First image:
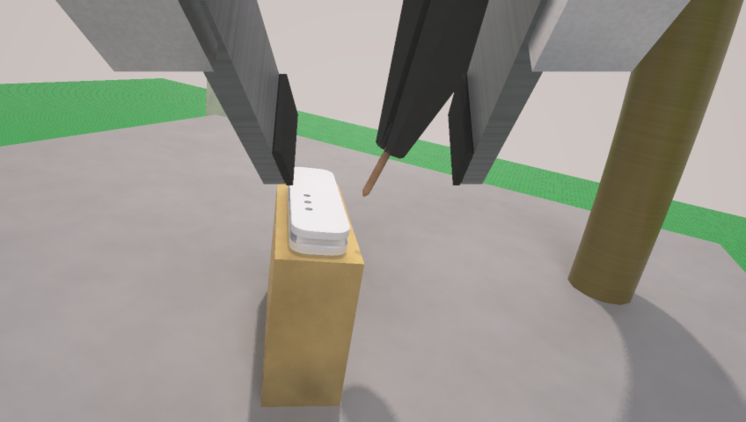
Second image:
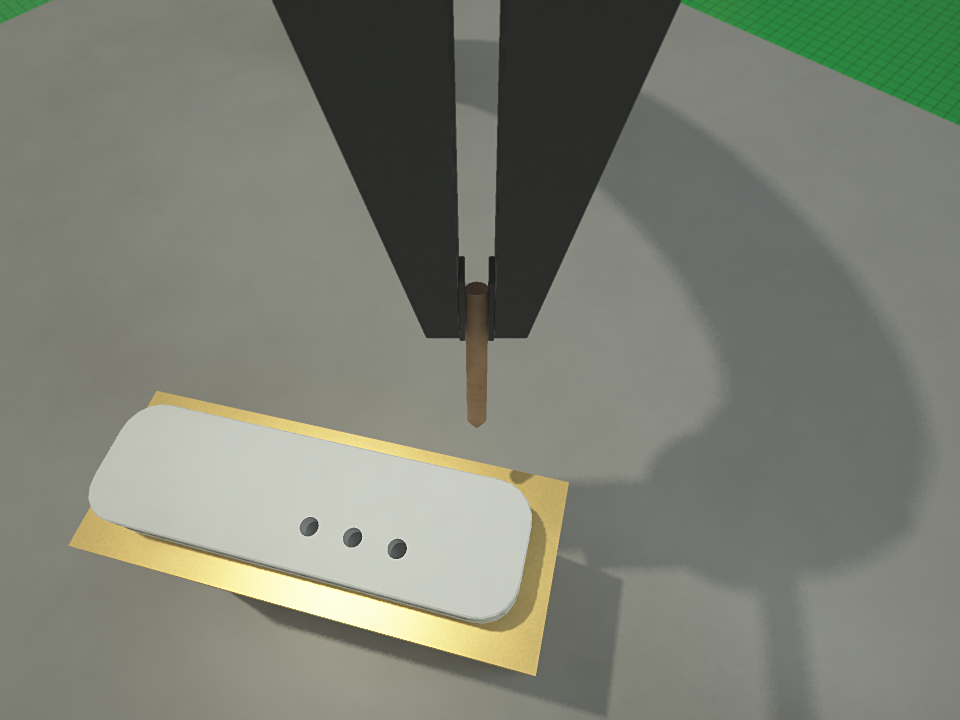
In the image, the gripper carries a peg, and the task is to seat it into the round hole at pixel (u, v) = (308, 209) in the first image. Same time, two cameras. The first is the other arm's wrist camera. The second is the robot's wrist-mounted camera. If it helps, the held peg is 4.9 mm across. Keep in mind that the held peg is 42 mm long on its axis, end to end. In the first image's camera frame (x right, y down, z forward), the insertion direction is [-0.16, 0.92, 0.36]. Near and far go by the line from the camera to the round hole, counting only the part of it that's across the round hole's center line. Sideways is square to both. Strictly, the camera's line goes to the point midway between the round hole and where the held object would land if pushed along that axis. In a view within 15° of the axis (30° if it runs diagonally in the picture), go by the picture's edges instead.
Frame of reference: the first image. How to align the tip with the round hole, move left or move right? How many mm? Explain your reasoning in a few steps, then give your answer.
Tip at [363, 196], round hole at [308, 209]
Gap along the axis ≈ 17.3 mm
Pushed straight in, it lands at [359, 221]
Its miss has a component of 51.8 px right
Scale that way ≈ 1.58 px/mm
Offset = 51.8 / 1.58 = 32.8 mm
Answer: left, 32.8 mm
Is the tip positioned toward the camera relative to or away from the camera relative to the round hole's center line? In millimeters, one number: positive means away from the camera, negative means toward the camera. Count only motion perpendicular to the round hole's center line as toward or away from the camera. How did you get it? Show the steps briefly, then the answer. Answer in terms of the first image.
The first image: tip at [363, 196], round hole at [308, 209]
The second image: tip at [476, 426], round hole at [397, 548]
Let g be the gap along the axis, d the offset away from the first image's camera, and s the offset to the right in the first image
s ≈ 32.8 mm
In the first image it looks 11.7 mm out along the axis: 0.93 g + 0.37 d - 0.02 s = 11.7
In the second image it looks 7.9 mm out along the axis: 0.25 g + 0.89 d + 0.37 s = 7.9
Solving: g = 17.1 mm, d = -9.6 mm
Answer: -9.6
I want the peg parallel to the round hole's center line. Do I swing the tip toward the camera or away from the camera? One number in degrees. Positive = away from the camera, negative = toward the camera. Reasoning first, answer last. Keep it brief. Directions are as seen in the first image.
Tip at [363, 196]
20 mm back along its center line: [378, 168]
If it were straight, that would be at [368, 165]
The difference has a component of 0.8 px away from the camera
At about 0.46 px/mm, that's 0.8 / 0.46 = 1.7 mm
Its tail end leans asin(1.7 / 20) = 5° that way, so its tip points toward the camera
Answer: 5
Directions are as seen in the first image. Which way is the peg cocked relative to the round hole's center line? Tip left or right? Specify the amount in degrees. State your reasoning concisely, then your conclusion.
Tip at [363, 196]
20 mm back along its center line: [378, 168]
If it were straight, that would be at [368, 165]
The difference has a component of 10.8 px right
At about 1.65 px/mm, that's 10.8 / 1.65 = 6.5 mm
Its tail end leans asin(6.5 / 20) = 19° that way, so its tip points left
Answer: left, 19°
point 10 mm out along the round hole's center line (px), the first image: [310, 194]
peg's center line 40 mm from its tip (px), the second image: [476, 294]
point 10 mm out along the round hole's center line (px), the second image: [390, 540]
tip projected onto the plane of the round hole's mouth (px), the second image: [479, 449]
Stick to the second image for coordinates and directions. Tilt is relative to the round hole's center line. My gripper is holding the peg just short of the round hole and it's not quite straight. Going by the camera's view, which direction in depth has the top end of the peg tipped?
Away from the camera
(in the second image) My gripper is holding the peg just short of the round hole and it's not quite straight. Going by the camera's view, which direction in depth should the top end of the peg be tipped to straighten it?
Toward the camera
